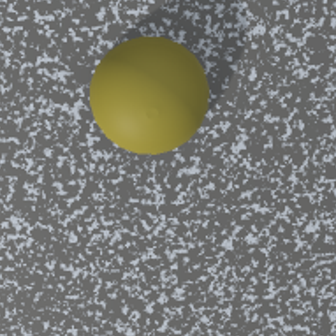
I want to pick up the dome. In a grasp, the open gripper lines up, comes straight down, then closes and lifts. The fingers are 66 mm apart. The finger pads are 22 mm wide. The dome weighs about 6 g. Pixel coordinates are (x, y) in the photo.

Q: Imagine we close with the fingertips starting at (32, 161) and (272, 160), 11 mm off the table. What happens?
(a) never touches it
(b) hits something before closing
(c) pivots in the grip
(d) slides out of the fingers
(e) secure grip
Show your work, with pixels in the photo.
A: Way in: clear.
The fingers overlap it by 6 mm from their tips.
They meet a corner or a slope.
That's too steep for friction to hold.
Answer: d
